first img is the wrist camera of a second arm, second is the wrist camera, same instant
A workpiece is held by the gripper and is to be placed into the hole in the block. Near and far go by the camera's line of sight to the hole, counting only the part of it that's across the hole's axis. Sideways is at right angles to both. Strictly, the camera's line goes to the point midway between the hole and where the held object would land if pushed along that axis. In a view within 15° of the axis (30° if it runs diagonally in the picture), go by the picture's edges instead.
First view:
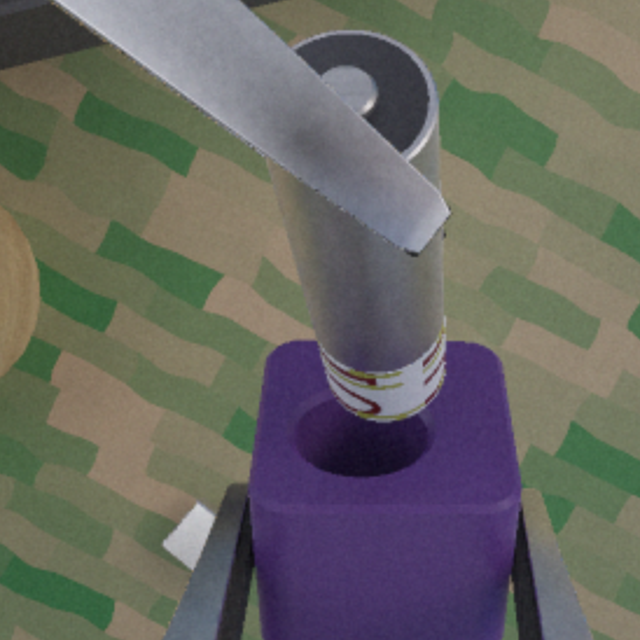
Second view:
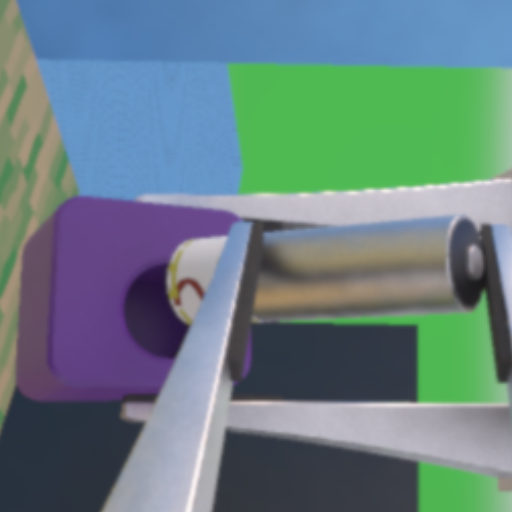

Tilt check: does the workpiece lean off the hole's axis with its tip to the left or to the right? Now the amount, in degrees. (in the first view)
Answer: right, 4°
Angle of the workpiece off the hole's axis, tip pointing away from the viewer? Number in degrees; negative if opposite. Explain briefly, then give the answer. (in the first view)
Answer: If it were straight, the workpiece would be seen about 55° from end-on
It's seen about 24° from end-on
Its back end leans 55 - 24 = 31° toward the viewer, so its tip points away from the viewer
Answer: 31
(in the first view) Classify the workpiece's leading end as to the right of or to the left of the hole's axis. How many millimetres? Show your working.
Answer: Tip at (386, 367), hole at (361, 428)
Gap along the axis ≈ 9.6 mm
Pushed straight in, it lands at (384, 429)
Its miss has a component of 23.6 px to the right
Scale that way ≈ 7.96 px/mm
Offset = 23.6 / 7.96 = 3.0 mm
Answer: right, 3.0 mm
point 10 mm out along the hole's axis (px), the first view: (361, 362)
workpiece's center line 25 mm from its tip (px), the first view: (370, 263)
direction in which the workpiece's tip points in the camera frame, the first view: [0.03, 0.35, 0.94]
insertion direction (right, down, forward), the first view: [-0.04, 0.78, 0.62]
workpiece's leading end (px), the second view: (194, 282)
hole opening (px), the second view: (173, 309)
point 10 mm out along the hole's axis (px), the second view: (193, 299)
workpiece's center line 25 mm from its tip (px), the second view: (321, 273)
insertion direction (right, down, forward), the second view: [-0.53, 0.27, 0.81]
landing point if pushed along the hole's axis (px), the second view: (174, 292)
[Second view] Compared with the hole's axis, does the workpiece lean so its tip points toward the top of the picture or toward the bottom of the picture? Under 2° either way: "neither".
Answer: up
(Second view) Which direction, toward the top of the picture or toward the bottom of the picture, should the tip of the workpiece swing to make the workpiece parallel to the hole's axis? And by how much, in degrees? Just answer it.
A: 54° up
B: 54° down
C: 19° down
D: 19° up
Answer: C
